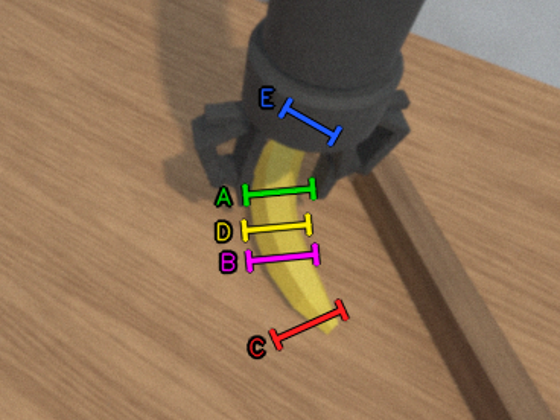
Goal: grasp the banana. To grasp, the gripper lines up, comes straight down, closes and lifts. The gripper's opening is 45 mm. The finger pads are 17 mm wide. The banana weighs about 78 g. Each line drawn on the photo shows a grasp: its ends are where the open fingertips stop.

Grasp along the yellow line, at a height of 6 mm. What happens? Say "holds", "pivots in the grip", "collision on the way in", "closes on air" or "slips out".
holds
